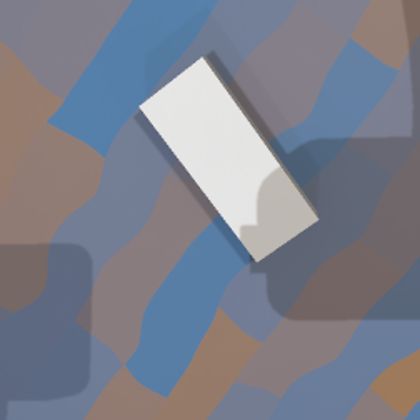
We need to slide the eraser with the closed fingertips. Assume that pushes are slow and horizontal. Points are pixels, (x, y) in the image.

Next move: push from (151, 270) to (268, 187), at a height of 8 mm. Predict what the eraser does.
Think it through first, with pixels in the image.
In the image, it goes mostly right.
The center of mass is at (232, 161).
The push's line passes below the center of mass.
Pushing right, below the center of mass, turns it counterclockwise.
Answer: It slides, and turns counterclockwise by about 40° (seen from above).
